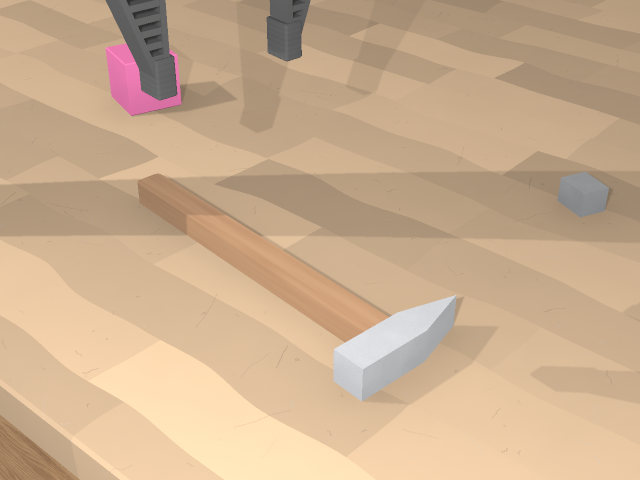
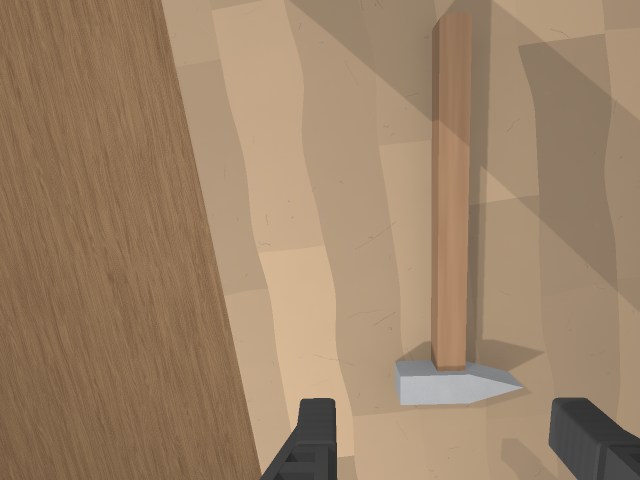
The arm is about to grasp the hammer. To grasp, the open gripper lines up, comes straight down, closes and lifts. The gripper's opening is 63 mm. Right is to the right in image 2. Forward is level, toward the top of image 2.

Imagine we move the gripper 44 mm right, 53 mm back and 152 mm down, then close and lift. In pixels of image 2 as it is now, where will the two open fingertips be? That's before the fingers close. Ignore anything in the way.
[391, 353] and [478, 353]

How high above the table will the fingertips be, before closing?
8 mm

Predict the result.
It's held firmly, and lifts cleanly.

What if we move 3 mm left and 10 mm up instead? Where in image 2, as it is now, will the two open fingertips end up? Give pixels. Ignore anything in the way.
[324, 446] and [559, 447]
